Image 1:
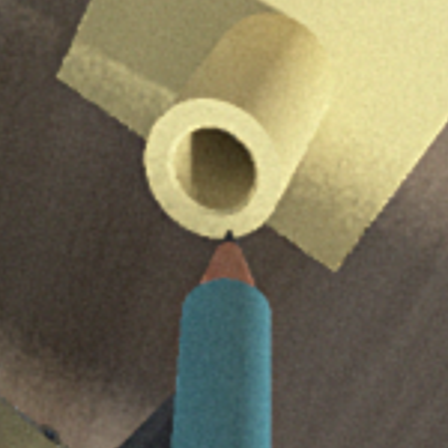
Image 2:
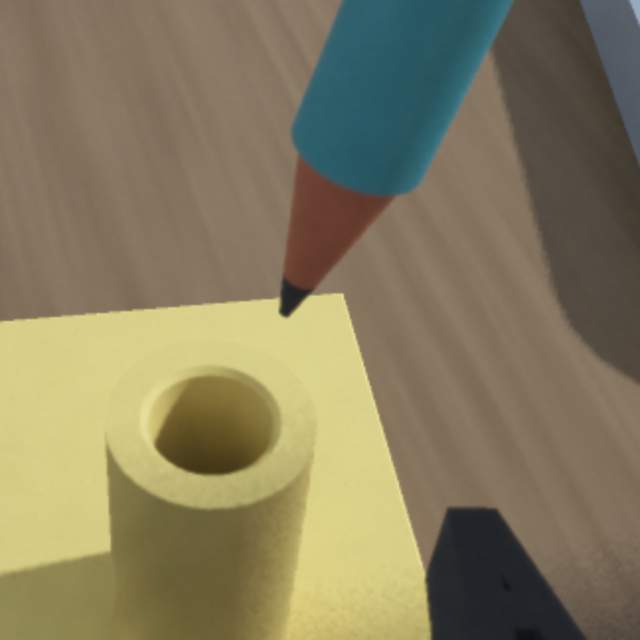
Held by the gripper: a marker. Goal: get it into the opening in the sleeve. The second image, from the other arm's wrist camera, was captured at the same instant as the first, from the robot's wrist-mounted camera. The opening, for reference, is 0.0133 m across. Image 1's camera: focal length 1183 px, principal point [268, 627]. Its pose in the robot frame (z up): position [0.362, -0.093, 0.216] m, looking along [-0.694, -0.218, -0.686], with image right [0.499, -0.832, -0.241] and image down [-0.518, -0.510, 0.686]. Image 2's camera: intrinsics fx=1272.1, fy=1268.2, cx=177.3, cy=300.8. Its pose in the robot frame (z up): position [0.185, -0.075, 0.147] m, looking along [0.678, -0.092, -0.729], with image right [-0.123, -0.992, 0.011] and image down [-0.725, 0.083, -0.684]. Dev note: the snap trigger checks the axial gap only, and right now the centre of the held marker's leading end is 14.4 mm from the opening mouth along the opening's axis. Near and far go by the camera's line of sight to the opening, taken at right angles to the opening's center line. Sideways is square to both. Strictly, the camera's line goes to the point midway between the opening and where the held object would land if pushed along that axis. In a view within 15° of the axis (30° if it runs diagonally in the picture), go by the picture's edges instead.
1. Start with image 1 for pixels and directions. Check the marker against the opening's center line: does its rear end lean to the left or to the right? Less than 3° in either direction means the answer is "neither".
right
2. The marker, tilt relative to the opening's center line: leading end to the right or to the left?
left
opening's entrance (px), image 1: [212, 171]
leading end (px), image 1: [229, 233]
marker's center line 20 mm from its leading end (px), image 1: [226, 315]
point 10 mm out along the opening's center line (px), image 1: [194, 199]
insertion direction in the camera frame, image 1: [0.24, -0.69, 0.69]
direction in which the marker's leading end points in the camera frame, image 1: [0.00, -0.77, 0.63]
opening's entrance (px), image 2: [210, 419]
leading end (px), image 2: [284, 313]
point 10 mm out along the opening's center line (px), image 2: [213, 357]
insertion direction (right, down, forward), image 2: [-0.01, 0.68, 0.73]
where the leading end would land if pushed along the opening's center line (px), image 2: [274, 405]
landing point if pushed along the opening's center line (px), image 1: [253, 192]
